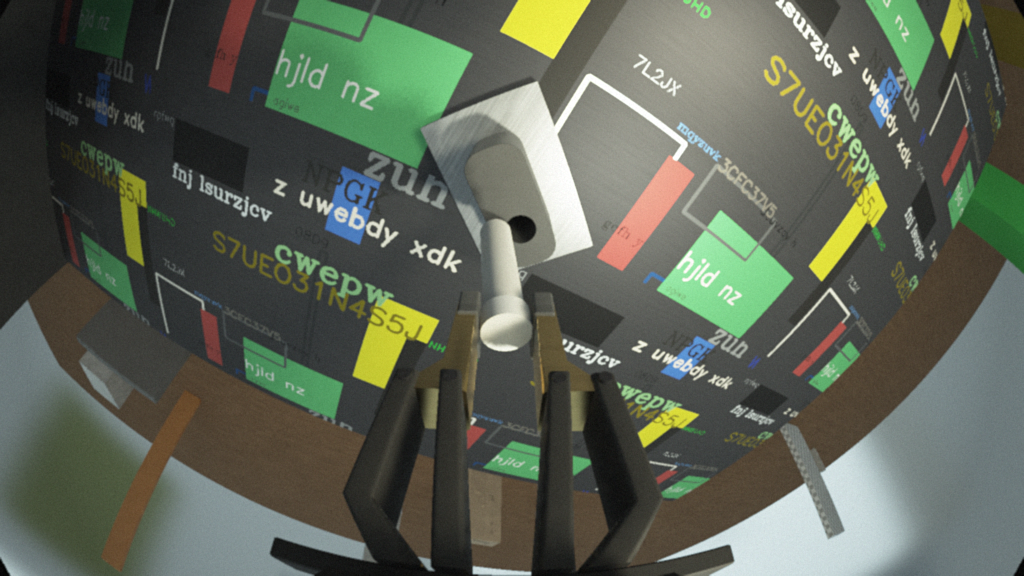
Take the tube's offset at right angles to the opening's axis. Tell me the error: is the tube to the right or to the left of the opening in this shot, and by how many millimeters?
To the left, 15.3 millimeters
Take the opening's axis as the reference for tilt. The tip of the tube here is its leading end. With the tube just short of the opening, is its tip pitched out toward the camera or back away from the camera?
Out toward the camera
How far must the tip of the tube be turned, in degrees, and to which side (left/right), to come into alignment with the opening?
5 degrees, right
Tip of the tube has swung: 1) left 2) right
1
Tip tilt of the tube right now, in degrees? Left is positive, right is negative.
+5°
